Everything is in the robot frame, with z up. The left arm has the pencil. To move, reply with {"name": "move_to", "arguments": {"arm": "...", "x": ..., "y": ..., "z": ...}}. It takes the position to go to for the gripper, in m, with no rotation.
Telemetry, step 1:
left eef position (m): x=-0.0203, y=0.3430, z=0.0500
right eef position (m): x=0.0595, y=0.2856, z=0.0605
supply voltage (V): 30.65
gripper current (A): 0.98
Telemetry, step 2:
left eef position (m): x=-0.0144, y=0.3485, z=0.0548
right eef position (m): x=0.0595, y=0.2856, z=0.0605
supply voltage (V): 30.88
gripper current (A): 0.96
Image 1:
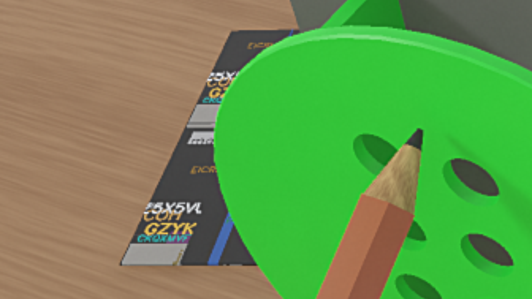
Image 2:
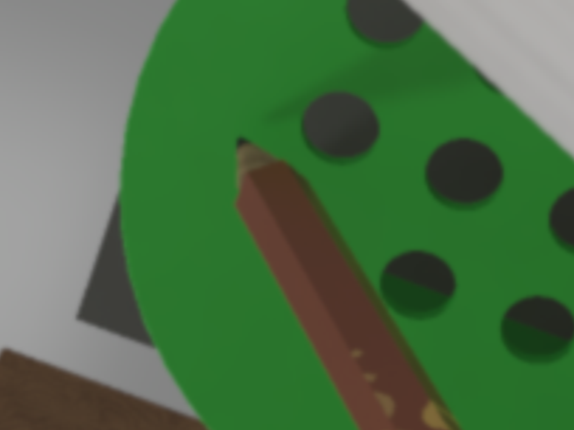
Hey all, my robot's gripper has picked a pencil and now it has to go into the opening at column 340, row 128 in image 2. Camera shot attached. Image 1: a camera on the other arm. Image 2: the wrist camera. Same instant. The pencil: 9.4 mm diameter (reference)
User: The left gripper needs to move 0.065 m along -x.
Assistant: {"name": "move_to", "arguments": {"arm": "left", "x": -0.0794, "y": 0.3485, "z": 0.0548}}
